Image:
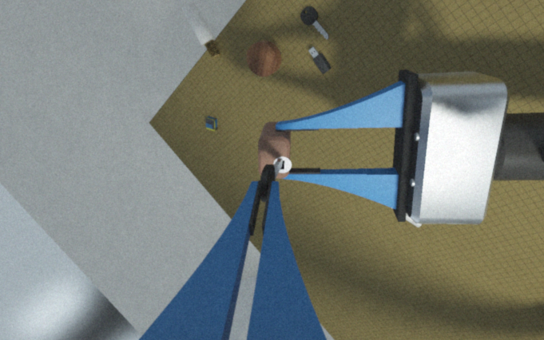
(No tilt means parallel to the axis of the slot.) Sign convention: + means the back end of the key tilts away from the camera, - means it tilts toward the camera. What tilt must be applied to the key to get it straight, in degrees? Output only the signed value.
+4
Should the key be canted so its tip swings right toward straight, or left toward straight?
Left
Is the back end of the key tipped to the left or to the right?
left
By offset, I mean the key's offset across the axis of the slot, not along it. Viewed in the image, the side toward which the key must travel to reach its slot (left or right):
Right
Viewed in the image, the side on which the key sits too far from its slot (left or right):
Left
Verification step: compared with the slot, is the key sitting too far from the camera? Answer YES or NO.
NO
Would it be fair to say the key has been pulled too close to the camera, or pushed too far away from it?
pulled
